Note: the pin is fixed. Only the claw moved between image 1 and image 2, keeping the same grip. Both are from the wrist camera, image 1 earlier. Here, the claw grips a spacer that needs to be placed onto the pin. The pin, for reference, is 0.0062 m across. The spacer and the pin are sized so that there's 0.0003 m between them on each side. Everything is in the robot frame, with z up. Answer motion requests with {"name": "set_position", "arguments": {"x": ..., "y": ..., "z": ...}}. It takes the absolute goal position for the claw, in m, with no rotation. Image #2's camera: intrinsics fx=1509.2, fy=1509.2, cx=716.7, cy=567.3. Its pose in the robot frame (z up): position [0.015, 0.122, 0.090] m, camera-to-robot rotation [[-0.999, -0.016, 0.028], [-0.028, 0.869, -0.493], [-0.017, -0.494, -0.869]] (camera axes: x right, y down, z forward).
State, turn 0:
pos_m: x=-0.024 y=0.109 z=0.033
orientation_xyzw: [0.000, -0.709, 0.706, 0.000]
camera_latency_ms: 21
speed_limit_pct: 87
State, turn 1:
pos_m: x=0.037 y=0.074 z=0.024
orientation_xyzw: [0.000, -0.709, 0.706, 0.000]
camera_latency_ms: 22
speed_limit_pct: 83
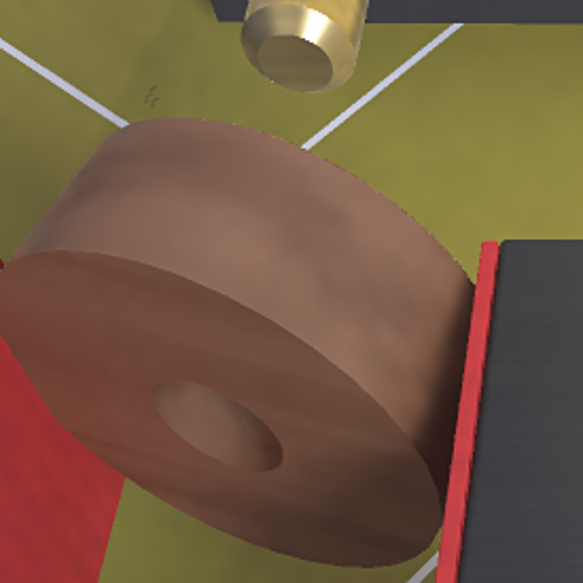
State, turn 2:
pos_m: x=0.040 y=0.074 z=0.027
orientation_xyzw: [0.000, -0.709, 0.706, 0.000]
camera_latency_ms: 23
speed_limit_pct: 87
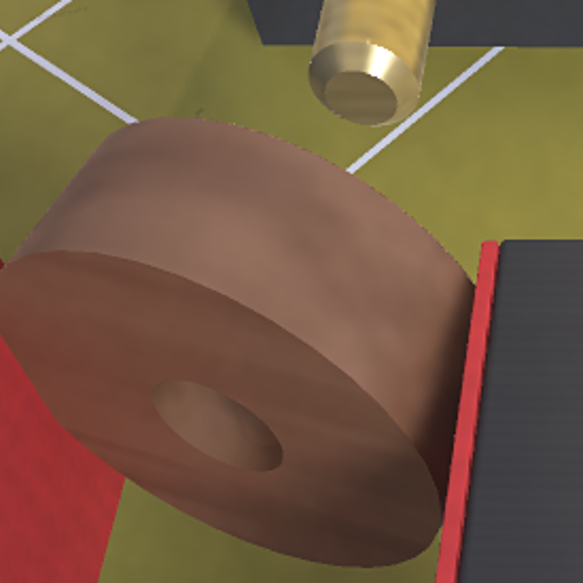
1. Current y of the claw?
0.074
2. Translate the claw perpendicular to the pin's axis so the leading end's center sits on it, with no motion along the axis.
{"name": "set_position", "arguments": {"x": 0.039, "y": 0.074, "z": 0.026}}
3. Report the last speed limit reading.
87%
